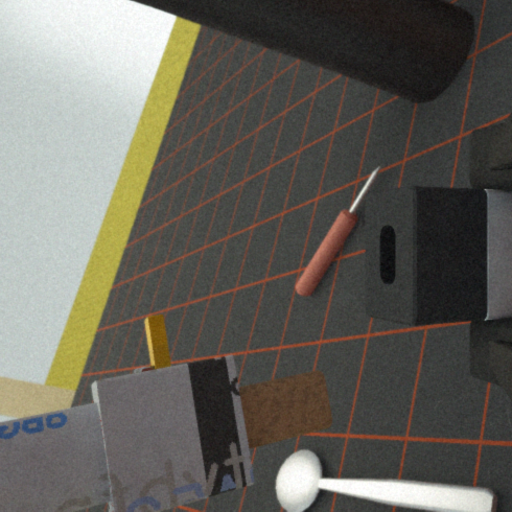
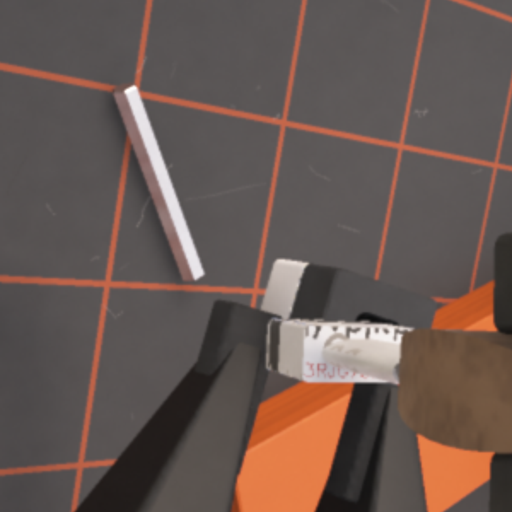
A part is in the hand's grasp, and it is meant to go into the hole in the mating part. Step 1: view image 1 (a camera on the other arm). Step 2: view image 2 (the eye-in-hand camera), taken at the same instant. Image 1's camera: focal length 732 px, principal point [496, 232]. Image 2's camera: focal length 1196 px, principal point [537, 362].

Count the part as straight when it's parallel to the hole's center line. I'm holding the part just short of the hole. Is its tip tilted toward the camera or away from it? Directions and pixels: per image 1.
Toward the camera.

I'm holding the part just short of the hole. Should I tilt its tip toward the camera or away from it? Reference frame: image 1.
Away from the camera.

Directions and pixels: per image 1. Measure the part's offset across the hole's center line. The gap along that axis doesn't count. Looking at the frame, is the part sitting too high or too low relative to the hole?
Too low

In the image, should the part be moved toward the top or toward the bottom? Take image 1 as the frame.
Top

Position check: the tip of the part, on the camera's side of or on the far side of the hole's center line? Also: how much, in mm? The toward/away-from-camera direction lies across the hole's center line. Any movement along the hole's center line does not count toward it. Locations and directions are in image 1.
2 mm to the camera's side

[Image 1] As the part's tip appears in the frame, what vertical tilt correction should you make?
Tip tilted down

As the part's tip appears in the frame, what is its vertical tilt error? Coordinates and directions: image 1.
Tip tilted up

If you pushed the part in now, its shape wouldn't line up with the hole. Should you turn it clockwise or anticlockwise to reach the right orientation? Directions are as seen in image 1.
Turn it clockwise.

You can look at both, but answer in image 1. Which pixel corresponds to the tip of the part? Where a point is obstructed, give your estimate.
[323, 398]

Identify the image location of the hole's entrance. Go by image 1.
[387, 254]

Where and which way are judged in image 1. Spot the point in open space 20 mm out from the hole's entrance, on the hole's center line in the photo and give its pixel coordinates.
[244, 257]

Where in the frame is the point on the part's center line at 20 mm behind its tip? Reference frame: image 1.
[153, 439]

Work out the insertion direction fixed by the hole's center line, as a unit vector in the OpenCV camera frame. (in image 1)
[0.82, 0.00, 0.58]

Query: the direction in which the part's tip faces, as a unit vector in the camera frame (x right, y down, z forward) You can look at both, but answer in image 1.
[0.82, -0.10, 0.56]

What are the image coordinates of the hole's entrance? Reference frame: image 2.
[377, 331]

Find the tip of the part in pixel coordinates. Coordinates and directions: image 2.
[296, 339]

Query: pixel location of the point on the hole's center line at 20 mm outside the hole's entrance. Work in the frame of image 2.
[442, 346]

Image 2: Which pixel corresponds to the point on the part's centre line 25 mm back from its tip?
[362, 355]

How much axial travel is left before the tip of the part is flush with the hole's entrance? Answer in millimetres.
11 mm

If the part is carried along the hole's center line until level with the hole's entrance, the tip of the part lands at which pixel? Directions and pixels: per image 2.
[263, 330]

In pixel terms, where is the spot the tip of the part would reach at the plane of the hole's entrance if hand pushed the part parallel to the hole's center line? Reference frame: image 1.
[403, 387]
